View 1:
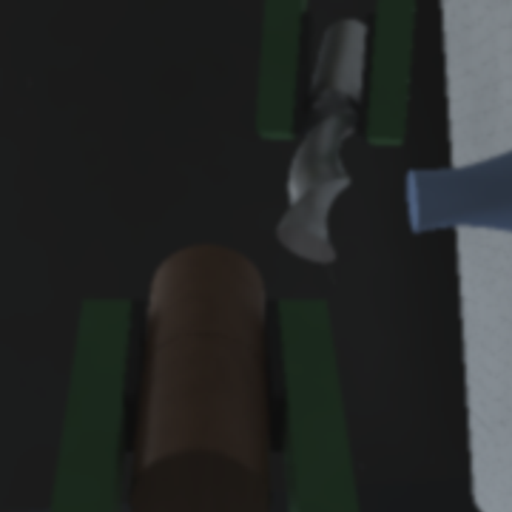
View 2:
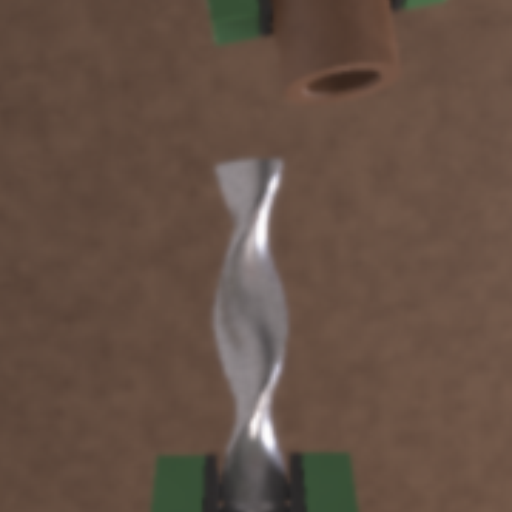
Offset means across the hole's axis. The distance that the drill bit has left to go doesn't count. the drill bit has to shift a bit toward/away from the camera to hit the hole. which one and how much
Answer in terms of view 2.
away, 3.8 mm
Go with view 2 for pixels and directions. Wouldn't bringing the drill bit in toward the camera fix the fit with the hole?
No
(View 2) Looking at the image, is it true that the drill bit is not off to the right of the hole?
Yes
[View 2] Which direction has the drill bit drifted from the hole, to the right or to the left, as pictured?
It has drifted to the left.
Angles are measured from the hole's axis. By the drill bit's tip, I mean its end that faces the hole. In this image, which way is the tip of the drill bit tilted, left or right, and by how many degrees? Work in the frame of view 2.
Right, 9 degrees
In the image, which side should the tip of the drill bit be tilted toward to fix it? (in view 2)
Left
